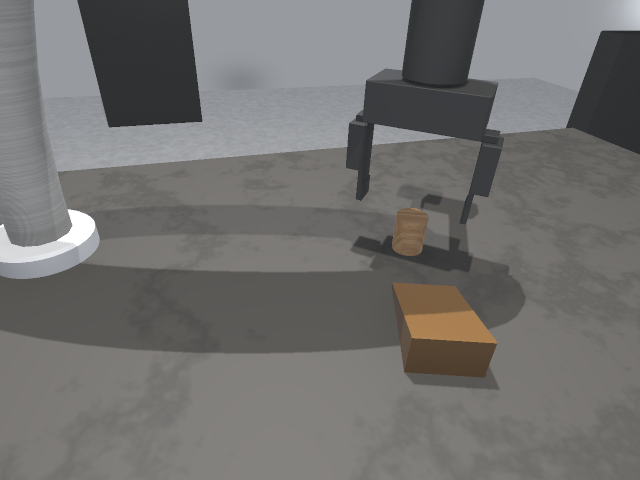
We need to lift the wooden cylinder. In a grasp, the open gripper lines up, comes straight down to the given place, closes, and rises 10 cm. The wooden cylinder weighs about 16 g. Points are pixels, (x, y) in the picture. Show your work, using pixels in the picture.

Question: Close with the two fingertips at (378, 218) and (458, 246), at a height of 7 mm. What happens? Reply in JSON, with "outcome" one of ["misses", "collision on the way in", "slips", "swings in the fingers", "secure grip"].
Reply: Way in: clear.
The fingers overlap it by 30 mm from their tips.
They meet a corner or a slope.
That's too steep for friction to hold.
Answer: {"outcome": "slips"}
